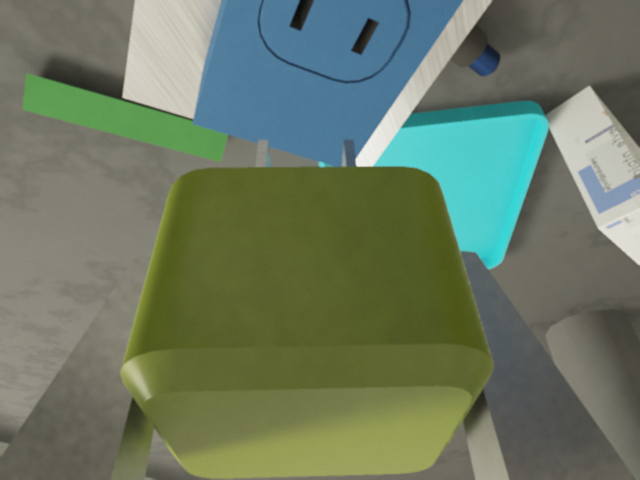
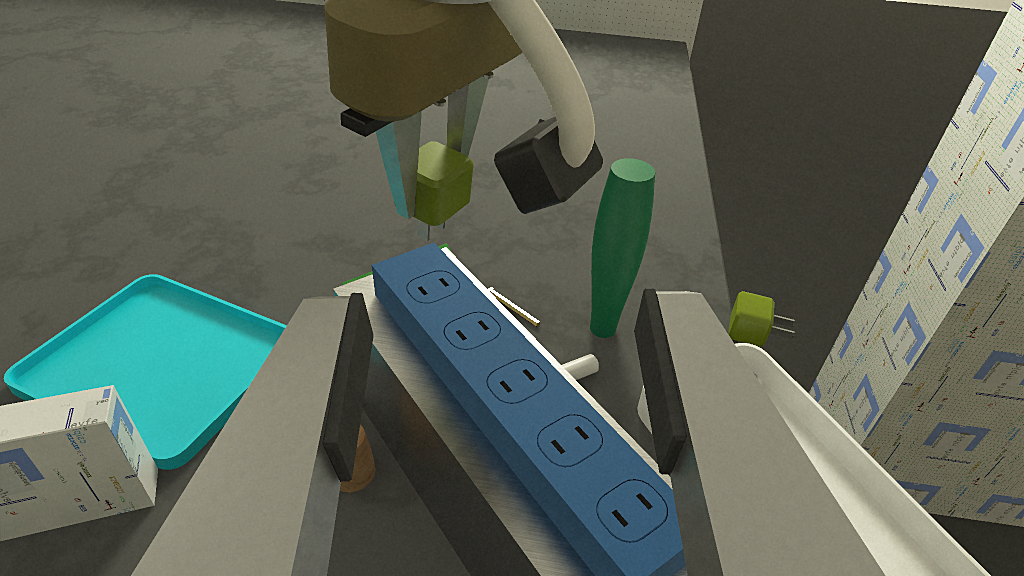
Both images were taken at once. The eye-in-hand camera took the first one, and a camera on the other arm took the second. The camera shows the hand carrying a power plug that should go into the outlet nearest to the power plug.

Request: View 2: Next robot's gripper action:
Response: Swing the power plug's rear end 4.2° to the left and 2.9° further from the camera, pivoting on its tip. Roll it 23.0° clockwise, as seen from its rear end. Shift the power plug 7.3 mm nearer to the camera. Then push it straight in.
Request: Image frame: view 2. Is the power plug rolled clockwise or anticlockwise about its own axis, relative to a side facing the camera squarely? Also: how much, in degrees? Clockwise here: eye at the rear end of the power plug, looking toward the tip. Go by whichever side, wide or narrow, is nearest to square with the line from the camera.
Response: 35.6° clockwise
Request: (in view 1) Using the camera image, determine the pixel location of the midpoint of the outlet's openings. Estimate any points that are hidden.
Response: (334, 24)
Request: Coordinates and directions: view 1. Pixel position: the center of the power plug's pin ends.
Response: (306, 155)
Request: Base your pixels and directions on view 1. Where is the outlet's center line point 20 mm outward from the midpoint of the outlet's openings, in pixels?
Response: (340, 91)
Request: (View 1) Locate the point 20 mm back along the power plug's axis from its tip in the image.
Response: (307, 254)
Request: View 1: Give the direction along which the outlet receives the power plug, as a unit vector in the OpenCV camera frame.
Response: [-0.03, -0.80, 0.59]
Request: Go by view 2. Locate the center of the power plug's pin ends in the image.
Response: (431, 232)
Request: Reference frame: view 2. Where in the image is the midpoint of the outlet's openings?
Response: (433, 286)
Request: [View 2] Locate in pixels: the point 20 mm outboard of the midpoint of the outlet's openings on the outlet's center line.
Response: (432, 256)
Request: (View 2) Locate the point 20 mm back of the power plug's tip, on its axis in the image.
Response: (432, 200)
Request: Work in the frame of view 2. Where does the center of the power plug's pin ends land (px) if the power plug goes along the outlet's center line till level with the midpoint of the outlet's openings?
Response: (433, 277)
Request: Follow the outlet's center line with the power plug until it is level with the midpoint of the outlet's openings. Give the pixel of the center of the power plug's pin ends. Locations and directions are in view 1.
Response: (303, 47)
